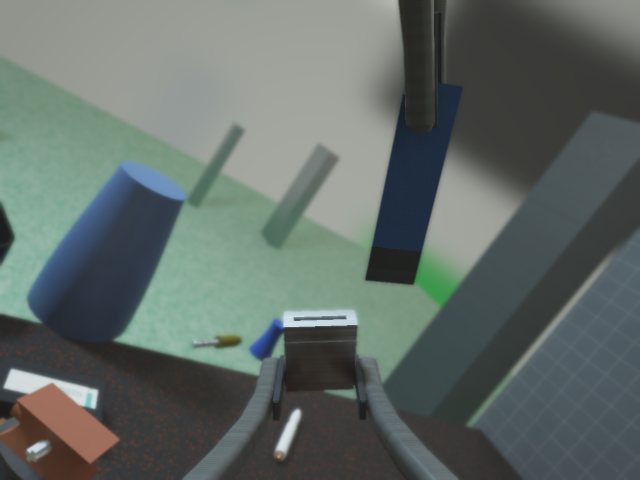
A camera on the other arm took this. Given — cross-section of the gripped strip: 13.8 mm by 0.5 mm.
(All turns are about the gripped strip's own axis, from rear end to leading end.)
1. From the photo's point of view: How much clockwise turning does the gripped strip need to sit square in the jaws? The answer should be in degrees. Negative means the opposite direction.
29

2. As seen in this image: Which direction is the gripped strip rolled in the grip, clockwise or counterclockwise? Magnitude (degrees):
29° counterclockwise

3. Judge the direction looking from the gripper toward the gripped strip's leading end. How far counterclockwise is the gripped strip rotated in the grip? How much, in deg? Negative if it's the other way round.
29

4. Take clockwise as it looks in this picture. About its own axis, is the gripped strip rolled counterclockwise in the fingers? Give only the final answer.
yes

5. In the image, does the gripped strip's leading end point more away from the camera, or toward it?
away
